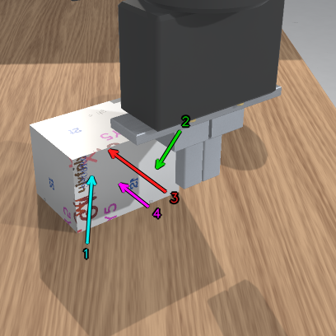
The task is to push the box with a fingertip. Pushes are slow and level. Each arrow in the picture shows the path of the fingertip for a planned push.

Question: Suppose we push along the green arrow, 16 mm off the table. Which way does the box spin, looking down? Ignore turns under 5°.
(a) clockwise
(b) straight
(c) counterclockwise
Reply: a
